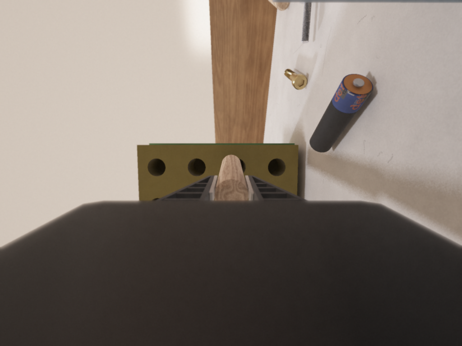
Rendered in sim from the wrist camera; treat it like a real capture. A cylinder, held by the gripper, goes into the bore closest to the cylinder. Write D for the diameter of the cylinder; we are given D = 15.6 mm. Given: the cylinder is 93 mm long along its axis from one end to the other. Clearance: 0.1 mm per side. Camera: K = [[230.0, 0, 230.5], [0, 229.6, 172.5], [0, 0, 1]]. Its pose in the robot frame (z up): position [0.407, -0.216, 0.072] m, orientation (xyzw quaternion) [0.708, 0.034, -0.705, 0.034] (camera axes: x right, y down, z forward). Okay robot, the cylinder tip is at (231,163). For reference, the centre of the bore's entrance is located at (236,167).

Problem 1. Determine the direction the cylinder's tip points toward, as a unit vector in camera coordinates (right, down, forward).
[0.00, -0.20, 0.98]

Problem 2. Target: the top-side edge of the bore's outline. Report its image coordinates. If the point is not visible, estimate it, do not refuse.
(236,158)

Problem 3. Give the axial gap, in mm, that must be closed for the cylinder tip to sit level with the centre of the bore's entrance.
Unclear when looking along the axis: roughly 0 to 22 mm. A look from the side would settle it.

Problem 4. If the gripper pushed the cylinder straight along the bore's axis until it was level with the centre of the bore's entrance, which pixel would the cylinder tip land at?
(231,163)

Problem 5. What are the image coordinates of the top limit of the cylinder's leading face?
(231,156)

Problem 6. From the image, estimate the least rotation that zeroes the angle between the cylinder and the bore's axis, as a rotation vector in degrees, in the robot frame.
[0, 0, 6]

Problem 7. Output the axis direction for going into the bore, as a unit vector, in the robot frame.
[-1.00, 0.00, 0.00]

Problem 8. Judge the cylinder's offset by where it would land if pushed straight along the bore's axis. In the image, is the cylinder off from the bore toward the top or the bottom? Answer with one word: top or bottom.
top

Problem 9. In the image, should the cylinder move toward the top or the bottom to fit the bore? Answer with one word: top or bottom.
bottom

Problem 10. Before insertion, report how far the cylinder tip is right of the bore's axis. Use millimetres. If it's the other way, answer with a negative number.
-5

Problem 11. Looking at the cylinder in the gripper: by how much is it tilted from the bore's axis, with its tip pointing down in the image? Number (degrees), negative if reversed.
-6

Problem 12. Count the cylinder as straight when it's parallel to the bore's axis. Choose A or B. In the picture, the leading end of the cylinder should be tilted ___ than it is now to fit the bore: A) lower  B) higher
A

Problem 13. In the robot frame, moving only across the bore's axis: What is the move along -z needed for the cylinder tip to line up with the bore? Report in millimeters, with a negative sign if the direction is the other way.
5

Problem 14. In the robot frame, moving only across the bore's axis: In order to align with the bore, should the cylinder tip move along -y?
Yes

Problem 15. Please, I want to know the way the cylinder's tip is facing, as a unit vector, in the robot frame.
[-0.99, 0.11, 0.00]

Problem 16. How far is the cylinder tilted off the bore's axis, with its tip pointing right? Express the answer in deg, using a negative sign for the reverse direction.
0

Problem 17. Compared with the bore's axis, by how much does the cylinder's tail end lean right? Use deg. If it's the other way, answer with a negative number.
0
